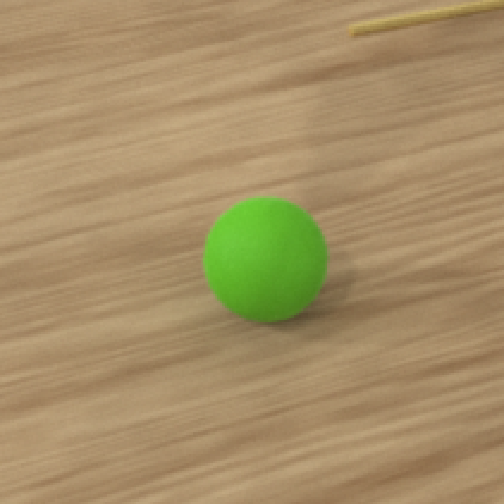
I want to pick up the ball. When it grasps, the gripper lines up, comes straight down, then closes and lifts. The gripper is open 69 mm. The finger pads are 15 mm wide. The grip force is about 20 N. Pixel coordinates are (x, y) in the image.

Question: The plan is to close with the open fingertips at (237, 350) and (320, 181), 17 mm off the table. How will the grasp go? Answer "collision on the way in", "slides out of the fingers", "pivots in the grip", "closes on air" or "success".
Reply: success
